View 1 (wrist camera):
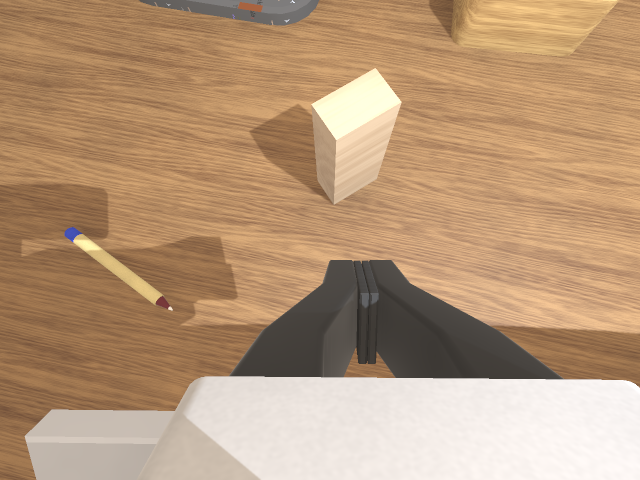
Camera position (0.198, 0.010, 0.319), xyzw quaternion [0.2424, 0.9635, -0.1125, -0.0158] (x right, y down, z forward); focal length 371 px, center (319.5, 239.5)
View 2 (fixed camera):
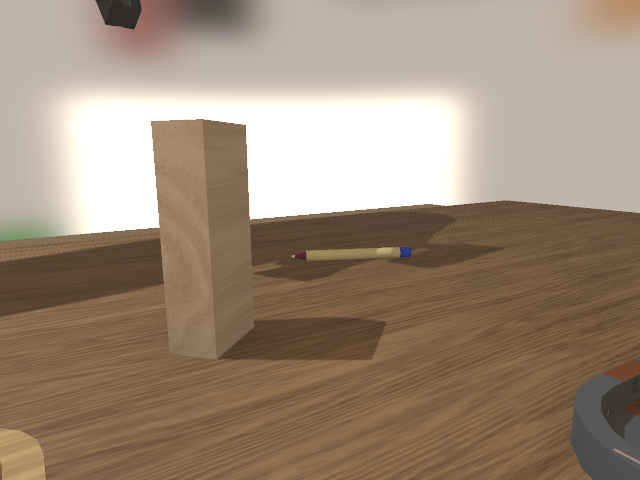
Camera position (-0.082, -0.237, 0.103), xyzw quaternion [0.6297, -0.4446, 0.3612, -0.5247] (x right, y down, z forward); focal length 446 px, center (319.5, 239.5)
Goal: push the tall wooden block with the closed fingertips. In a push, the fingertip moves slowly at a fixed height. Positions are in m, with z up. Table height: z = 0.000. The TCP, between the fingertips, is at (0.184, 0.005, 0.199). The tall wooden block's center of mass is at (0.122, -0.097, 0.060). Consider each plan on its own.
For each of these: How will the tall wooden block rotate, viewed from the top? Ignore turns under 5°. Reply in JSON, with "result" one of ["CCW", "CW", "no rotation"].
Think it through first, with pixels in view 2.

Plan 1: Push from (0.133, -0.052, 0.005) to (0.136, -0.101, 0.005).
Center of mass: (208, 236)
Path: (161, 316) to (234, 323)
Looking along the push, its line passes 0.013 m left of the center of mass.
Pushing on the left turns it clockwise.
Answer: {"result": "CW"}

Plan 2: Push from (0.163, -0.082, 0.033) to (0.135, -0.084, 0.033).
Center of mass: (208, 236)
Path: (227, 264) to (205, 275)
Looking along the push, its line passes 0.012 m right of the center of mass.
Pushing on the right turns it counterclockwise.
Answer: {"result": "CCW"}

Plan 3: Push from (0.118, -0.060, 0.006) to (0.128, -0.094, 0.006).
Center of mass: (208, 236)
Path: (157, 323) to (216, 324)
Looking along the push, its line passes 0.007 m left of the center of mass.
Pushing on the left turns it clockwise.
Answer: {"result": "CW"}

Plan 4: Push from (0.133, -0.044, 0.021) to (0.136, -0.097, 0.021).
Center of mass: (208, 236)
Path: (150, 290) to (227, 297)
Looking along the push, its line passes 0.014 m left of the center of mass.
Pushing on the left turns it clockwise.
Answer: {"result": "CW"}
